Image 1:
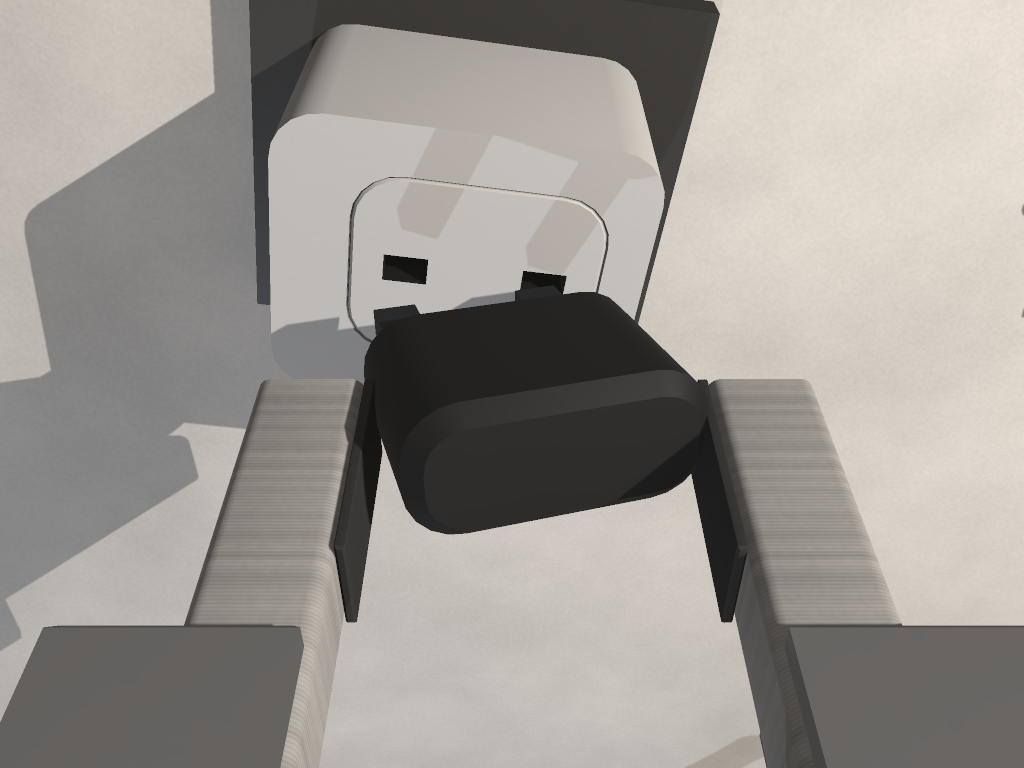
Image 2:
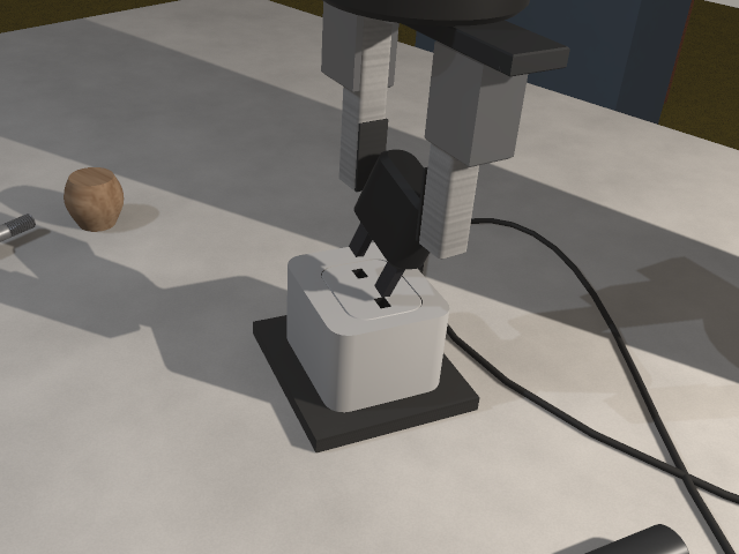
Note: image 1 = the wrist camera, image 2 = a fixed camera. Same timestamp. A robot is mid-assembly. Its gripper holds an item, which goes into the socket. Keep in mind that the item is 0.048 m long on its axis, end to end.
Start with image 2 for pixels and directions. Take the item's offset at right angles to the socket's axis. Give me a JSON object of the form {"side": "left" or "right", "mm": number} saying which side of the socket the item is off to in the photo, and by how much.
{"side": "left", "mm": 1.5}
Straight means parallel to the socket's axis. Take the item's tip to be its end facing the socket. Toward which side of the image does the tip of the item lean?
Left
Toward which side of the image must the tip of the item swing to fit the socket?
Right
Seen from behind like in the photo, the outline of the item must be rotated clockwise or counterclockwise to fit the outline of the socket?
clockwise
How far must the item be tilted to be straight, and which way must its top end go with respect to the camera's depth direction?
7 degrees, top end away from the camera
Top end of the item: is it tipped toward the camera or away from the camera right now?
toward
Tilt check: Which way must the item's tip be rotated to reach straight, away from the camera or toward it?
The tip must be rotated 7° toward the camera.
